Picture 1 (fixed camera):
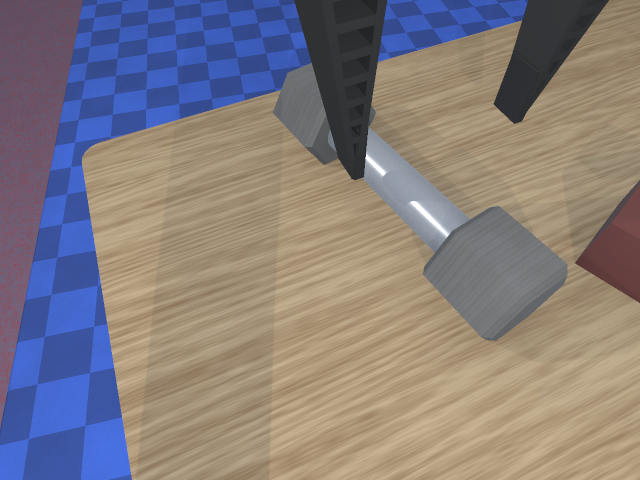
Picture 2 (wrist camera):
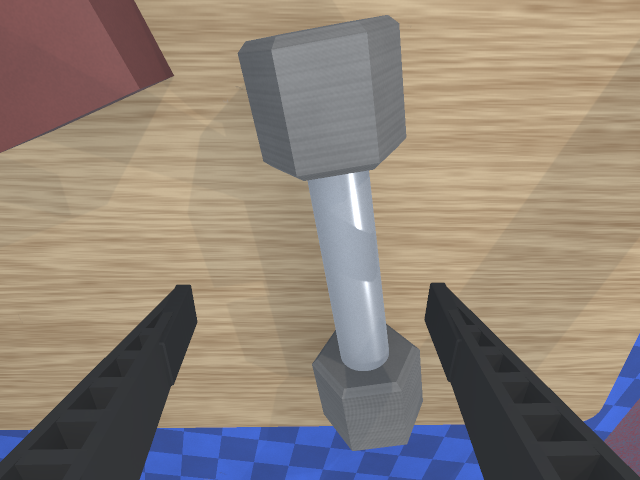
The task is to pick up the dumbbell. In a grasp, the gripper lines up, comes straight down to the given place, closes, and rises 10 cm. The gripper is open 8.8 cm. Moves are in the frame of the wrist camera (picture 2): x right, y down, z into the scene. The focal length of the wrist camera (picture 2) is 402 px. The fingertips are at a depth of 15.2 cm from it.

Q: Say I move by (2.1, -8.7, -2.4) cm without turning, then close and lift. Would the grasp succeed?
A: No.

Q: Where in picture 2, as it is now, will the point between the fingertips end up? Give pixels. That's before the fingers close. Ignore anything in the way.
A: (376, 41)

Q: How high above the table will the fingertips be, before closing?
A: 2.8 cm

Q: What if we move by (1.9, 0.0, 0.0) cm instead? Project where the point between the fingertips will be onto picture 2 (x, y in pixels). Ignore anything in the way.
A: (361, 302)

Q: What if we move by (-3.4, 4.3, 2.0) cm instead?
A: (233, 396)
